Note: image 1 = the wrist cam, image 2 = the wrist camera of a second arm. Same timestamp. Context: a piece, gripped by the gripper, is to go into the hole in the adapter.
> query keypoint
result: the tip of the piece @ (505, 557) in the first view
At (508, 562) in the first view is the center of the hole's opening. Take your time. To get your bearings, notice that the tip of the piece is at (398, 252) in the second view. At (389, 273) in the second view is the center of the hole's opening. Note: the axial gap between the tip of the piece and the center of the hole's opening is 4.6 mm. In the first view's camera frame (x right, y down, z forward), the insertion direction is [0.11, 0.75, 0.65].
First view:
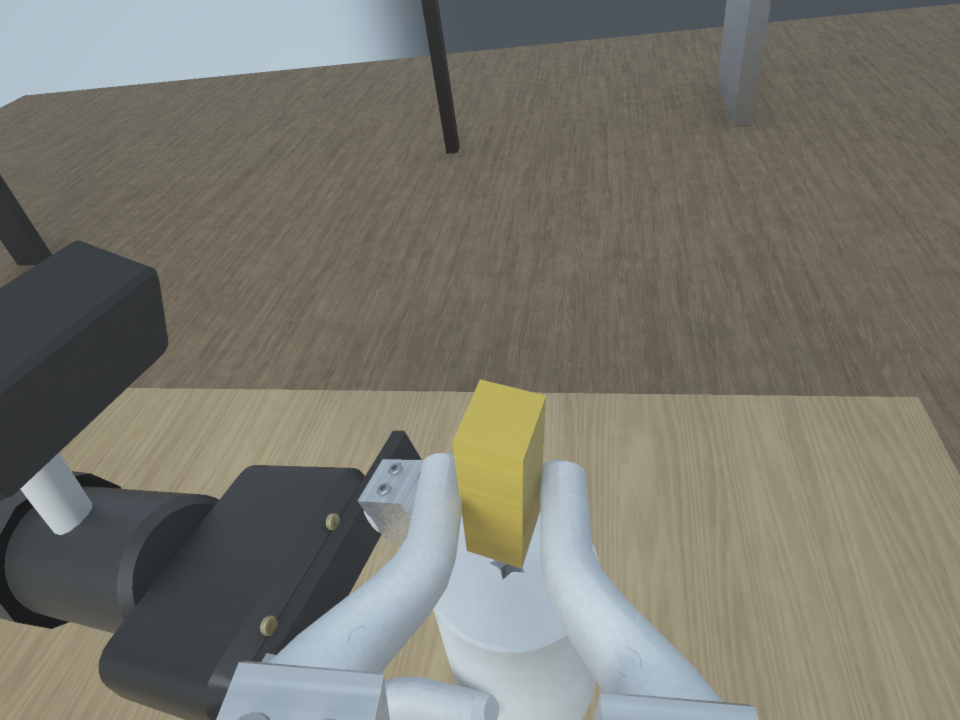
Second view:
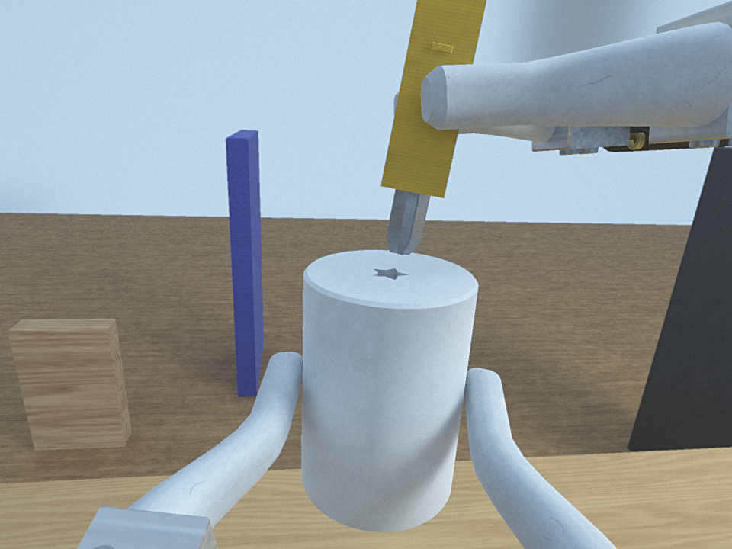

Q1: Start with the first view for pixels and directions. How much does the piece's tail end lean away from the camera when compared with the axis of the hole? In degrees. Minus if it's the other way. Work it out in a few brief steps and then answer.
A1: If it were straight, the piece would be seen about 32° from end-on
It's seen about 23° from end-on
Its tail end leans 32 - 23 = 9° toward the camera, so its leading end points away from the camera
Answer: -9

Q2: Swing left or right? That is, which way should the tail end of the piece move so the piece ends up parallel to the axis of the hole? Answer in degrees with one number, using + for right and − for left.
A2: -2

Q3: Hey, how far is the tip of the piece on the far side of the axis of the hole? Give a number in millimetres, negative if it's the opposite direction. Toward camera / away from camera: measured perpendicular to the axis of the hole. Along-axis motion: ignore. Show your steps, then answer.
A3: The first view: leading end at (505, 557), hole at (508, 562)
The second view: leading end at (398, 252), hole at (389, 273)
Let g be the gap along the axis, d the offset away from the first view's camera, and s the offset to the right in the first view
s ≈ -0.6 mm
In the first view it looks 1.1 mm out along the axis: 0.53 g + 0.85 d = 1.1
In the second view it looks 4.5 mm out along the axis: 0.95 g - 0.13 d + 0.28 s = 4.5
Solving: g = 4.7 mm, d = -1.6 mm
Answer: -1.6

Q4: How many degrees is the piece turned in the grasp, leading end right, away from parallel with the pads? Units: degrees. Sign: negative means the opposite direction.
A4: 3

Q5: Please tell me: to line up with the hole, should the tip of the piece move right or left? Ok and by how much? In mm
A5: 0.6 mm right
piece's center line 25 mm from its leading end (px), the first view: (503, 500)
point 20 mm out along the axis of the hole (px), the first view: (501, 506)
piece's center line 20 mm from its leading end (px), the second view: (418, 156)
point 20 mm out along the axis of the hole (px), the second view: (395, 178)
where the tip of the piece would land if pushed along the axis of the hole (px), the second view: (397, 273)
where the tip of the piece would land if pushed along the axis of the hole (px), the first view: (506, 569)

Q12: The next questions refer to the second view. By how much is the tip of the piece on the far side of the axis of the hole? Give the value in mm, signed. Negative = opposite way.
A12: 0.2
